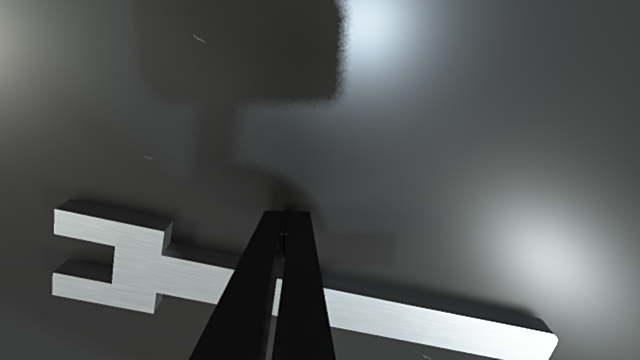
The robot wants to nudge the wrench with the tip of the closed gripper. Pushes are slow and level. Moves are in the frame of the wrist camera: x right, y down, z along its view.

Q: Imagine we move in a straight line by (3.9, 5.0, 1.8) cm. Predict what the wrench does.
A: It slides, and turns clockwise by about 10° (seen from above).

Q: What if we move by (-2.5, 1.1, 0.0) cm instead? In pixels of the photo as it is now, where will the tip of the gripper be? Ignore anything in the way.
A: (228, 247)

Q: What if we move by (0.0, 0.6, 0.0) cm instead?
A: (287, 234)
